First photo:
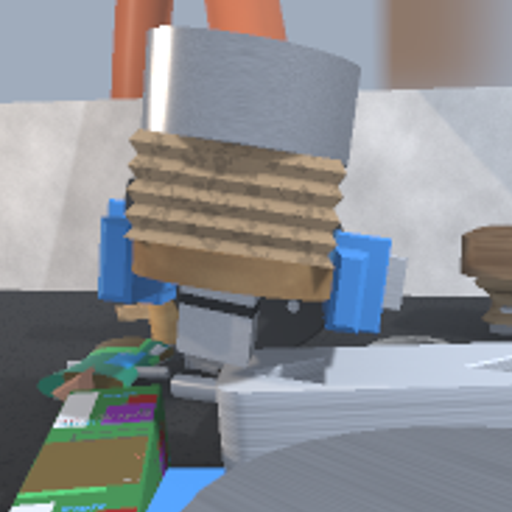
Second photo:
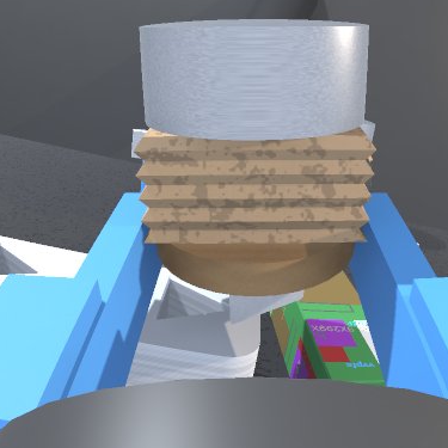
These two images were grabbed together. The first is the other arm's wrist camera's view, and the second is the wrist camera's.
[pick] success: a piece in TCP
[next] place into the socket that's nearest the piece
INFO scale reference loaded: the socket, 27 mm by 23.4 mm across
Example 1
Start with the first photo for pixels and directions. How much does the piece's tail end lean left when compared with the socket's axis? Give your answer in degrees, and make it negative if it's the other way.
-10
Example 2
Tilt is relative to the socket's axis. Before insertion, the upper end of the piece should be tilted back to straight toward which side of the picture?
Left
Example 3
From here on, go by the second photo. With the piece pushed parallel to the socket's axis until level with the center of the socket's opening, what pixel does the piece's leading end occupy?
(253, 311)
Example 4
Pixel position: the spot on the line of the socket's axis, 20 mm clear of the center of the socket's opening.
(194, 244)
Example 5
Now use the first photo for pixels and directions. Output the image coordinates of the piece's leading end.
(225, 358)
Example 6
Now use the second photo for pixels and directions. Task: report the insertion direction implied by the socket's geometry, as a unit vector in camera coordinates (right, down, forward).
[-0.16, 0.94, 0.30]
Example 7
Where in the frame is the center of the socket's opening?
(187, 300)
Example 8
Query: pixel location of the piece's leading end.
(256, 299)
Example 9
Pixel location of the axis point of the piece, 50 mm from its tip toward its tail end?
(255, 148)
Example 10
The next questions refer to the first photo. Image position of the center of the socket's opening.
(298, 370)
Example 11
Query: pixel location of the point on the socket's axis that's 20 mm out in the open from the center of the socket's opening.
(294, 305)
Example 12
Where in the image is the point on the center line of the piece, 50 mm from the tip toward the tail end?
(242, 184)
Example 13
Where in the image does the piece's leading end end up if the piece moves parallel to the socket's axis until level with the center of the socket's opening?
(227, 372)
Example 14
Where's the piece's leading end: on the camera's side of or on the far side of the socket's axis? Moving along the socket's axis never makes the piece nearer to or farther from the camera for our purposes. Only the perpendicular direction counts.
Far side
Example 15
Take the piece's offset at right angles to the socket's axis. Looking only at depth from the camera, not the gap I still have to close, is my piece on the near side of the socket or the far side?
It's on the far side.
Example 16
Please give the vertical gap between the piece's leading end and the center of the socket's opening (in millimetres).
4.5 mm
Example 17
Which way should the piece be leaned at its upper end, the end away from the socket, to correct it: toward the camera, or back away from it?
Toward the camera
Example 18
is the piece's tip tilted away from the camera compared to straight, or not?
no
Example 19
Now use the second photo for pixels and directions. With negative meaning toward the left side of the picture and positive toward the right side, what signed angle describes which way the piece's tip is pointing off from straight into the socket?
+10°
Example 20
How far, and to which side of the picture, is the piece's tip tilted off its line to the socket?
10° to the right
